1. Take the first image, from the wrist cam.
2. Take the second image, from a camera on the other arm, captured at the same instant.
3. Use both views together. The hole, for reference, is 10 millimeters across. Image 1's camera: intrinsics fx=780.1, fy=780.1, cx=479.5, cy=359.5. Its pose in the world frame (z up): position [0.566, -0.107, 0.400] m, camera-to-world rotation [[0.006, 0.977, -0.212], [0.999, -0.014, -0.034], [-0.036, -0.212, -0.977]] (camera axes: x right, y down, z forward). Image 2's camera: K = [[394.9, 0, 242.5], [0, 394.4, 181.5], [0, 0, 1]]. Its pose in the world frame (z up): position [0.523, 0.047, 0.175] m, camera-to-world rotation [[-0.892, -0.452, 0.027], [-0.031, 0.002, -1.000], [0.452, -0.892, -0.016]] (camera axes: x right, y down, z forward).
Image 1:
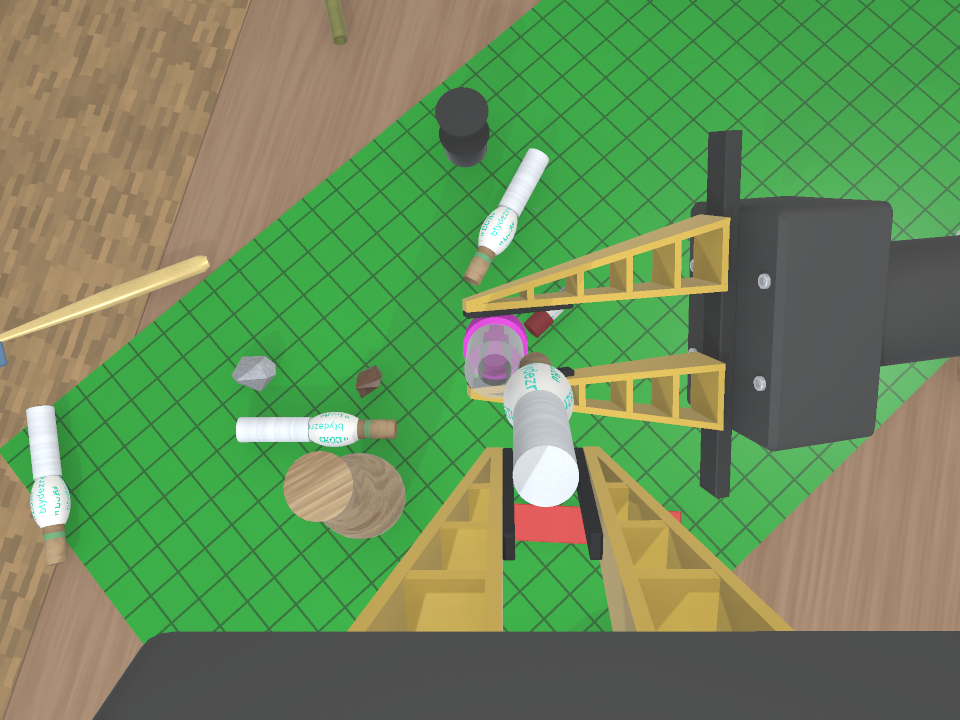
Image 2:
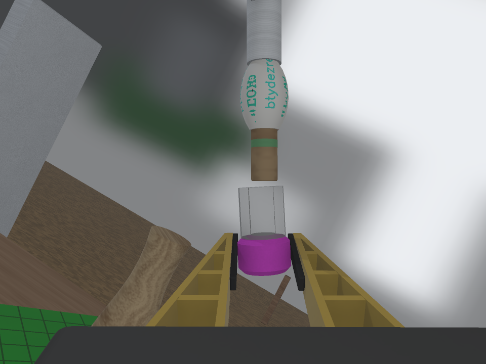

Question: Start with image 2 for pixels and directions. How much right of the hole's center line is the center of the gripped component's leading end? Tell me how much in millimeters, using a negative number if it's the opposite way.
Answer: 2
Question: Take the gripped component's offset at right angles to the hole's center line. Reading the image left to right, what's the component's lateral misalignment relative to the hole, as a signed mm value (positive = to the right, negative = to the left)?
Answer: +2 mm
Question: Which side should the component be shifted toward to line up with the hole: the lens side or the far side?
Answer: the far side
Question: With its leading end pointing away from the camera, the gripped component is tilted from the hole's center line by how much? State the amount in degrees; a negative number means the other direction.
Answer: -1
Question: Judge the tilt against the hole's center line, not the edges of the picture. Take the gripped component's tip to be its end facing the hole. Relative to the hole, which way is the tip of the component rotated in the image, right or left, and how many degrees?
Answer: Left, 3 degrees
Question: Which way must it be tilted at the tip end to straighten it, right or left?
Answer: right
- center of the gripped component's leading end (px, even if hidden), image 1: [535, 367]
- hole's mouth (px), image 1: [494, 370]
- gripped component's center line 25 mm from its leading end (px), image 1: [537, 393]
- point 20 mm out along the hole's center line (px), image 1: [493, 393]
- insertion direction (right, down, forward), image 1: [0.03, -0.30, 0.95]
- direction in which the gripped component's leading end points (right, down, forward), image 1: [0.04, -0.25, 0.97]
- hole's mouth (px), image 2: [260, 186]
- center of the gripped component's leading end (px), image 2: [264, 180]
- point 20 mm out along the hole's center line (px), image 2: [257, 136]
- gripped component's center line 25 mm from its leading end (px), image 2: [264, 113]
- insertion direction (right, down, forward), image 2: [0.05, 1.00, 0.00]
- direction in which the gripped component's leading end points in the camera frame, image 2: [0.00, 1.00, -0.01]
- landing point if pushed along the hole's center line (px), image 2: [264, 187]
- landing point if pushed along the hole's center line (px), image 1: [534, 365]
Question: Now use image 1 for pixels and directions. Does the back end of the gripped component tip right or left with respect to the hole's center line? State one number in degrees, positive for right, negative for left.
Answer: -1
